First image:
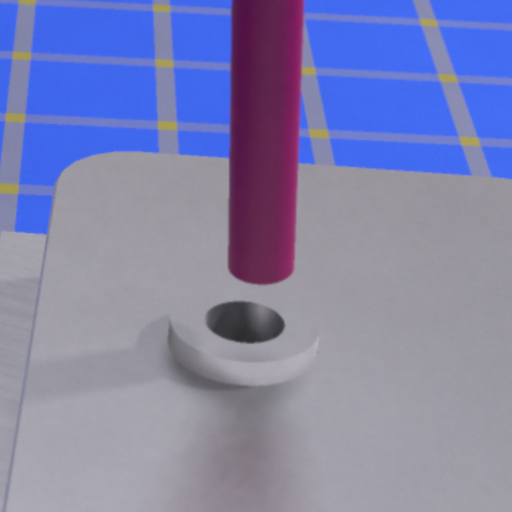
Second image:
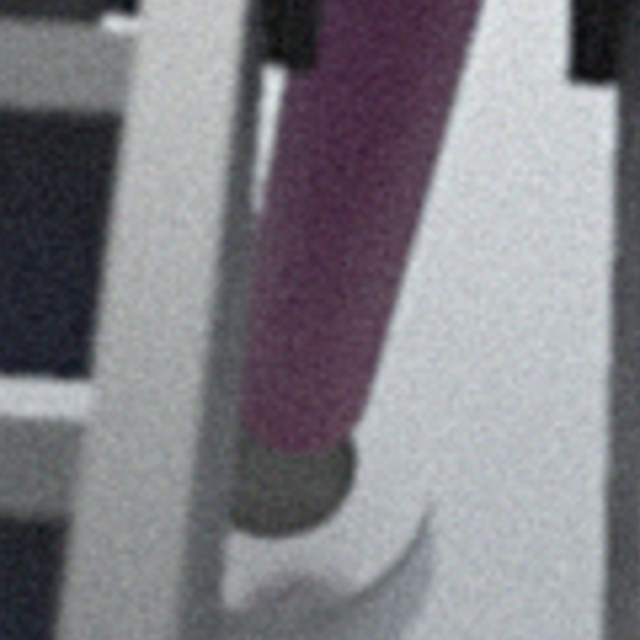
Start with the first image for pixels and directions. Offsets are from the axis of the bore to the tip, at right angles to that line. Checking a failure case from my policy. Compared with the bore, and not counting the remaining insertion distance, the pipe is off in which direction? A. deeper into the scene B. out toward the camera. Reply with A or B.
B

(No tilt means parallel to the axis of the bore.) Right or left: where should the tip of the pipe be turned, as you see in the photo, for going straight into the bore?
left

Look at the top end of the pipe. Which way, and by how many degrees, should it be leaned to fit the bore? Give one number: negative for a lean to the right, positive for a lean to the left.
-4°

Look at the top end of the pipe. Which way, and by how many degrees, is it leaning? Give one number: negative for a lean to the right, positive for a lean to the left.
+4°

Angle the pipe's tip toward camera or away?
toward

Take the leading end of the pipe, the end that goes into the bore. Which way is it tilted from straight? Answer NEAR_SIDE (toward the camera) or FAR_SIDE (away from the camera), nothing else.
FAR_SIDE

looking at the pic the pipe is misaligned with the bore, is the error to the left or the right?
to the right

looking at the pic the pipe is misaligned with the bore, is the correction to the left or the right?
to the left

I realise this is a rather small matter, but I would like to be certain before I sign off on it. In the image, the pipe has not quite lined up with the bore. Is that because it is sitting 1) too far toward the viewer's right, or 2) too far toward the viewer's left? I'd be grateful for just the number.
1
